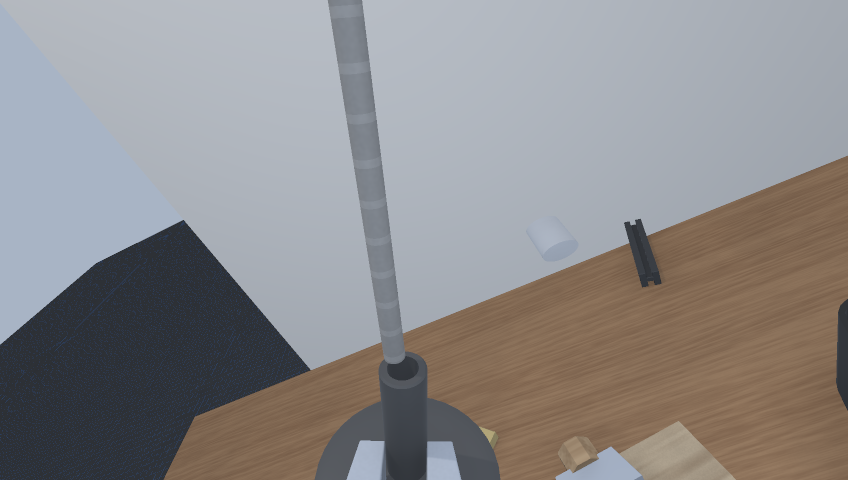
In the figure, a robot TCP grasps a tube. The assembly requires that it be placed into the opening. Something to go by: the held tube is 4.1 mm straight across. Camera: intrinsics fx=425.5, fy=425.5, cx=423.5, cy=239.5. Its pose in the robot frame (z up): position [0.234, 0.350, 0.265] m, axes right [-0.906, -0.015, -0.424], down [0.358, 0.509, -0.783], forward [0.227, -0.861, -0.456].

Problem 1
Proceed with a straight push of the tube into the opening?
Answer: Not yet. Swing the tube's back end 3 degrees right, pivoting on its tip. Move the tube 1.4 mm right. Then push it straight in.

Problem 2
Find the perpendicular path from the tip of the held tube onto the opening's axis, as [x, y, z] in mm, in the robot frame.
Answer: [-1.4, 0.5, -0.6]

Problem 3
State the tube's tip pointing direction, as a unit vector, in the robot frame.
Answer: [0.36, 0.01, -0.93]

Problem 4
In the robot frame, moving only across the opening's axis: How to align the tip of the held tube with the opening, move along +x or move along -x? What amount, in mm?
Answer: -x, 1.4 mm
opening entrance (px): (402, 367)
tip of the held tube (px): (394, 355)
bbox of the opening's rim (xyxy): [386, 355, 418, 380]
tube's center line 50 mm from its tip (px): (356, 81)
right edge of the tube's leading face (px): (405, 354)
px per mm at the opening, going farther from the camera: 4.0
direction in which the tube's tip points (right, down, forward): [0.07, 0.86, 0.50]
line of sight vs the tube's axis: 45 degrees
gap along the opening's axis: 2.6 mm
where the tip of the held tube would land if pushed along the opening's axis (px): (395, 365)
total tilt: 3 degrees
